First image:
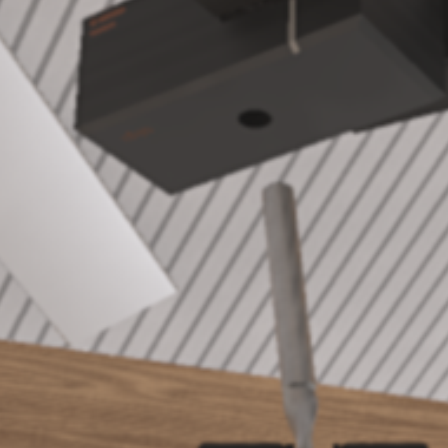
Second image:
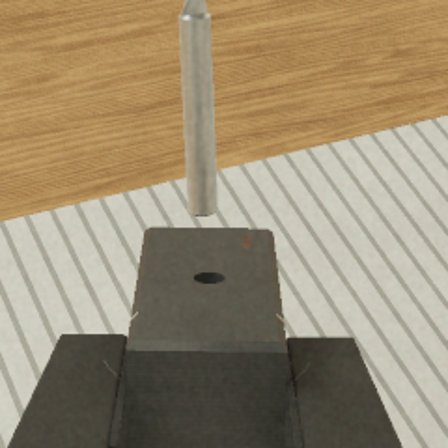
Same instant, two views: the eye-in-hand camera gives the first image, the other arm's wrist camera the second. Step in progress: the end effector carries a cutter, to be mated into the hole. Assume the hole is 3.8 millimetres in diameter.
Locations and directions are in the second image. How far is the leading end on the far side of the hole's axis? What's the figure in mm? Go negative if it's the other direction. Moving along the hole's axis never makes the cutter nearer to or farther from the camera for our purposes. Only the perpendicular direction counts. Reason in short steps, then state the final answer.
The second image: leading end at (203, 211), hole at (209, 277)
The first image: leading end at (277, 189), hole at (254, 119)
Let g be the gap along the axis, d the offset away from the second image's camera, and s the offset to the right in the second image
s ≈ -0.8 mm
In the second image it looks 7.7 mm out along the axis: 0.93 g + 0.38 d = 7.7
In the first image it looks 2.5 mm across the axis (right is positive): -0.81 d - 0.59 s = 2.5
Solving: g = 9.3 mm, d = -2.5 mm
Final answer: -2.5

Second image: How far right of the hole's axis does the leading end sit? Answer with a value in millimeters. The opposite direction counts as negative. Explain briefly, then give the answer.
Leading end at (203, 211), hole at (209, 277)
Gap along the axis ≈ 9.3 mm
Pushed straight in, it lands at (202, 285)
Its miss has a component of 6.9 px left
Scale that way ≈ 8.36 px/mm
Offset = 6.9 / 8.36 = 0.8 mm
Final answer: -0.8

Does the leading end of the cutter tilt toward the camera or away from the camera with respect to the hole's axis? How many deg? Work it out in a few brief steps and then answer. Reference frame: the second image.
Leading end at (203, 211)
20 mm back along its center line: (195, 44)
If it were straight, that would be at (204, 40)
The difference has a component of 3.3 px toward the camera
At about 1.85 px/mm, that's 3.3 / 1.85 = 1.8 mm
Its rear end leans asin(1.8 / 20) = 5° that way, so its leading end points away from the camera
Final answer: away, 5°

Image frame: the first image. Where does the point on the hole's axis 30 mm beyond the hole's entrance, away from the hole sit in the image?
(250, 370)

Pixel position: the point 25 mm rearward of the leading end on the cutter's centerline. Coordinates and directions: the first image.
(300, 405)

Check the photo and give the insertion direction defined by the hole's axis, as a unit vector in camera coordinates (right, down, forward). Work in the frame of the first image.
[0.02, -0.89, 0.46]

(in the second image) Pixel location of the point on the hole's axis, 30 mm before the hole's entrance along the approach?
(212, 29)

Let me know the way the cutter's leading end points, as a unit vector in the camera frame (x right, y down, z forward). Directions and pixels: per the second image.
[0.04, 0.90, 0.44]

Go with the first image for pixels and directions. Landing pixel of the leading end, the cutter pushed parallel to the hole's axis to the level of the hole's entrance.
(278, 115)
